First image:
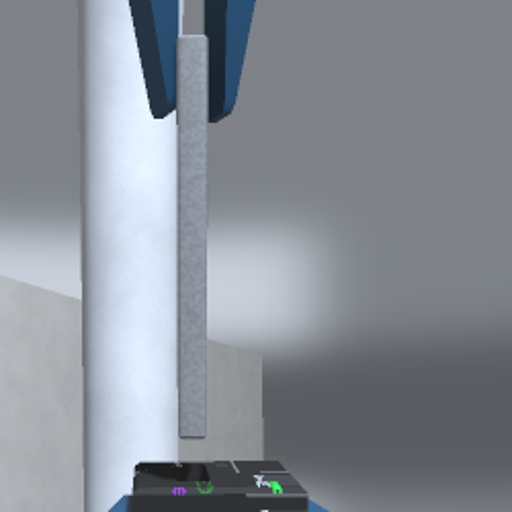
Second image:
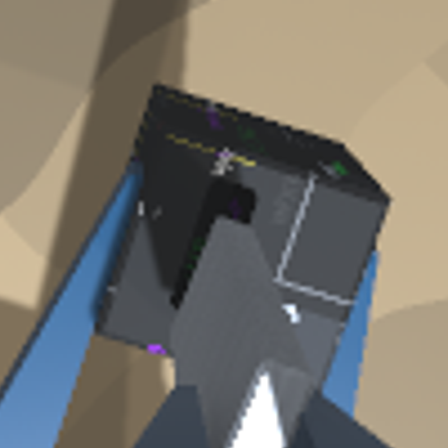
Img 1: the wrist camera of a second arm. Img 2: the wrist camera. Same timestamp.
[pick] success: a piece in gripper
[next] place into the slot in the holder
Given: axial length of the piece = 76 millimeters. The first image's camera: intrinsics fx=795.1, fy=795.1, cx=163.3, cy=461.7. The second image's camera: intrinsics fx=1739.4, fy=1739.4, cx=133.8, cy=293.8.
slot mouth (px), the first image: (190, 472)
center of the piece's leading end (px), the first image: (192, 433)
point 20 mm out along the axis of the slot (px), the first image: (190, 380)
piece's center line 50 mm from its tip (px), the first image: (192, 187)
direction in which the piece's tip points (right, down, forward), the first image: [0.01, 0.99, 0.17]
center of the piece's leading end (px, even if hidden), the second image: (211, 283)
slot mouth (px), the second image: (213, 249)
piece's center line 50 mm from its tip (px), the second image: (236, 383)
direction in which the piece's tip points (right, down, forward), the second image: [-0.01, -0.23, 0.97]
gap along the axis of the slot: 9.0 mm
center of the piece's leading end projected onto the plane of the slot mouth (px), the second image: (208, 269)
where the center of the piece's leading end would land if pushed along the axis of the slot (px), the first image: (192, 474)
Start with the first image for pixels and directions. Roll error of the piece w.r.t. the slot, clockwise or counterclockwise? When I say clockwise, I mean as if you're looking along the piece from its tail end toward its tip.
clockwise
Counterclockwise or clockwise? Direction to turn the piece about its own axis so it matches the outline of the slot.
counterclockwise
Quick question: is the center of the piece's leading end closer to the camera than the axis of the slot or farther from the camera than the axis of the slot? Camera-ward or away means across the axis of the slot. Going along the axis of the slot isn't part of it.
closer
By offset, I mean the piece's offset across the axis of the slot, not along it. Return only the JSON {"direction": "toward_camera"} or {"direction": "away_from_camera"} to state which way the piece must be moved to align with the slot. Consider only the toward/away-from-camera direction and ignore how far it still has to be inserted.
{"direction": "away_from_camera"}
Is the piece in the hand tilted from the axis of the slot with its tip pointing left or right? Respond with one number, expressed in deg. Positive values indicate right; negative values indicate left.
0
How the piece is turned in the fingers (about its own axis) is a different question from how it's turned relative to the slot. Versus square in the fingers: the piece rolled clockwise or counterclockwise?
clockwise
